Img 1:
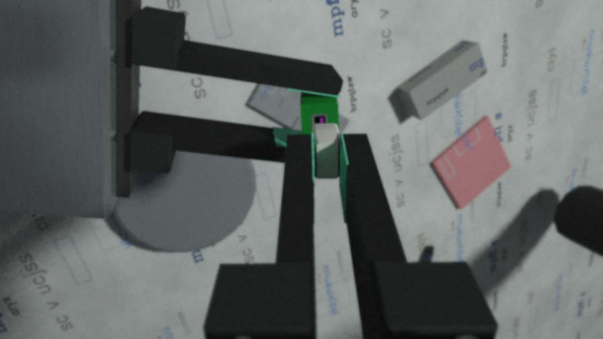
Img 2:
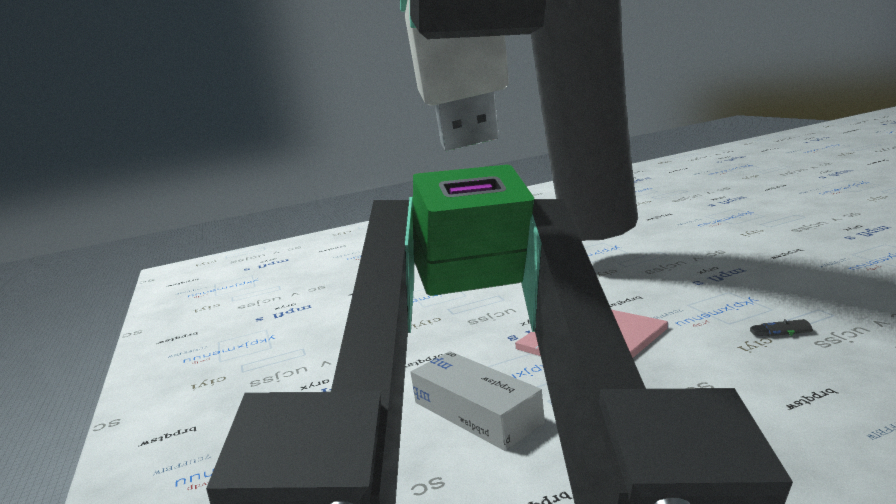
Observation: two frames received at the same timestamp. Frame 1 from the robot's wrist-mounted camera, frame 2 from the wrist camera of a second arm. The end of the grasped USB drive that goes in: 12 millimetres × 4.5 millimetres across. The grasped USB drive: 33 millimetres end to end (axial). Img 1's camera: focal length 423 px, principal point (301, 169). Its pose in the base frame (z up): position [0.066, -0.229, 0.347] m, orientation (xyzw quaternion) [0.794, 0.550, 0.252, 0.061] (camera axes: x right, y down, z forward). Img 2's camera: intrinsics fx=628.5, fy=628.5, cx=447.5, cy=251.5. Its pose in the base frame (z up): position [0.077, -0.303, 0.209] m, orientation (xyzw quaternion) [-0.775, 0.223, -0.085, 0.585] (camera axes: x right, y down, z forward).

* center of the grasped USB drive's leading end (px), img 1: (323, 137)
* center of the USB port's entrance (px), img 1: (320, 129)
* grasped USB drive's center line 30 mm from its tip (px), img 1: (326, 158)
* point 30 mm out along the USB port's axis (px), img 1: (322, 160)
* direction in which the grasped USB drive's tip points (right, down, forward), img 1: [0.01, -0.32, 0.95]
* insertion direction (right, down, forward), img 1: [0.01, -0.49, 0.87]
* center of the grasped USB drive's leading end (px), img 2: (469, 140)
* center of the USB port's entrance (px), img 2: (472, 186)
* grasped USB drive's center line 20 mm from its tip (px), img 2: (457, 50)
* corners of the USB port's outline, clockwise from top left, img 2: (442, 183), (495, 178), (502, 189), (448, 194)
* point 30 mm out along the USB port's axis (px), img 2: (481, 53)
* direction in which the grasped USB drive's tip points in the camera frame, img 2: [0.14, 0.78, 0.62]
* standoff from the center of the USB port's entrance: 10.8 mm
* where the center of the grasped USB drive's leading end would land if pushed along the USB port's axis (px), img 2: (467, 184)
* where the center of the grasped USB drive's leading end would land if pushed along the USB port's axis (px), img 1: (322, 126)
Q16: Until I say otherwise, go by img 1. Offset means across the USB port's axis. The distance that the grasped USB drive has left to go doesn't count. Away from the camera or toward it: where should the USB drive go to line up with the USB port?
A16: Away from it
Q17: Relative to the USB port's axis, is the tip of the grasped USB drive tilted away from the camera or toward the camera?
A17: away
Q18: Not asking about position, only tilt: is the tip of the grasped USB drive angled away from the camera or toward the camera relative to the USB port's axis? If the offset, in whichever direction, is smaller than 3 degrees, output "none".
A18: away
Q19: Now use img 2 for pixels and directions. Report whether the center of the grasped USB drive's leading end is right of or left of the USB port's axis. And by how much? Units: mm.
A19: left, 1.2 mm
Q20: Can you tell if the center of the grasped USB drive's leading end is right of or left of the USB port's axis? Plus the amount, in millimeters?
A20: left, 1.2 mm
